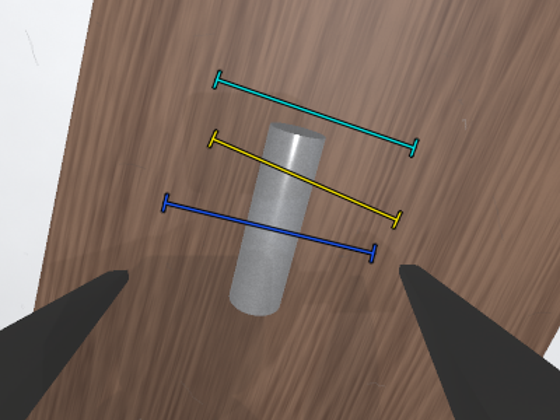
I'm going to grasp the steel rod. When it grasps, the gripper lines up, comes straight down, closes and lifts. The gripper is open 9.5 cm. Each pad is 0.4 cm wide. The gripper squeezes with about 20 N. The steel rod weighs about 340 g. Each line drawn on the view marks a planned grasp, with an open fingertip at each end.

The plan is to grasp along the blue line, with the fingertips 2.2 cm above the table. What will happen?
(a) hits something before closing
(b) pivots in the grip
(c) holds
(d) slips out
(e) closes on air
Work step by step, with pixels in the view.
Open fingertips: (165, 202) and (373, 253)
Way in: clear.
The fingers overlap it by 0.3 cm from their tips.
They meet a corner or a slope.
That's too steep for friction to hold.
Answer: d
